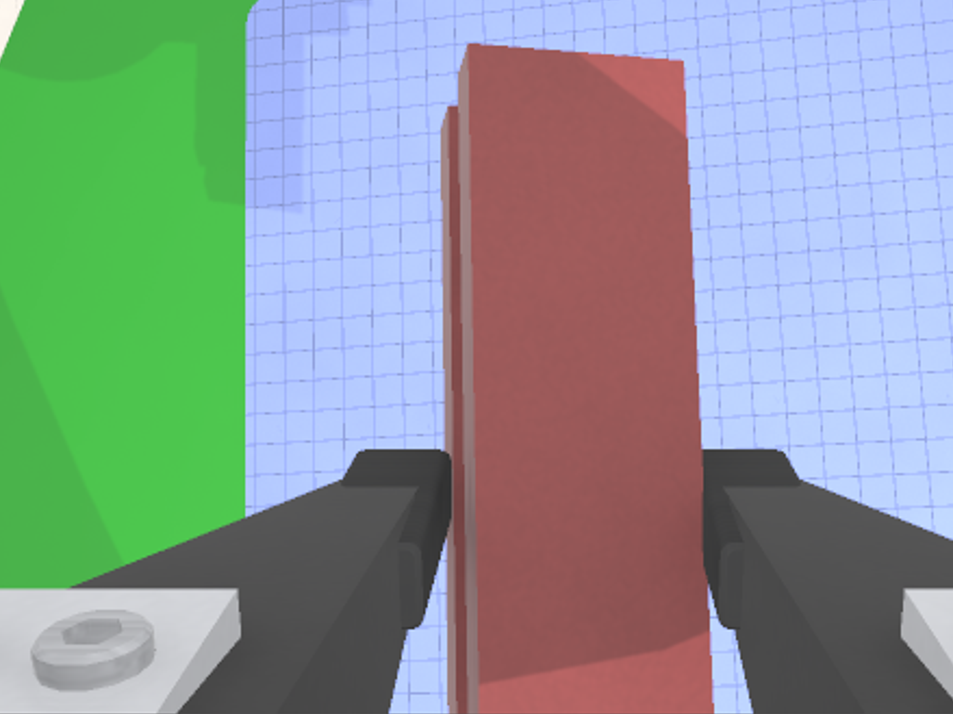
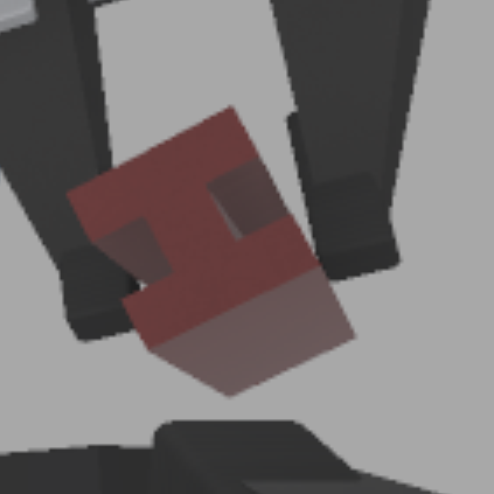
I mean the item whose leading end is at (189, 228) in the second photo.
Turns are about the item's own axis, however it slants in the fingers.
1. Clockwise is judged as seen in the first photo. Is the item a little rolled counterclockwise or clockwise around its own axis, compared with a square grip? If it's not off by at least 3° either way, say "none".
clockwise
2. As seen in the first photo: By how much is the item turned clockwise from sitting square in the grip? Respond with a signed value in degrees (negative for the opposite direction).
13
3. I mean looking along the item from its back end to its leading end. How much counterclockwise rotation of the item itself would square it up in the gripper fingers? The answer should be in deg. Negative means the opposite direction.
13
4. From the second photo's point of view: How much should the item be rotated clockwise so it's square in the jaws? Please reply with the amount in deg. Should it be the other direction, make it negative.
13
